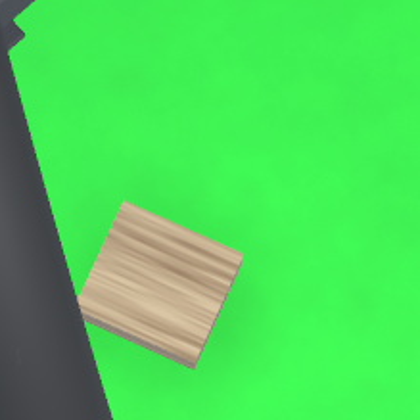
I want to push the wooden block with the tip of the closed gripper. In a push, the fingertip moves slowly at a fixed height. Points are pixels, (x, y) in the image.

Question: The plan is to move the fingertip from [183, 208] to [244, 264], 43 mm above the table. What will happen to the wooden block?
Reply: It slides, and turns clockwise by about 10° (seen from above).
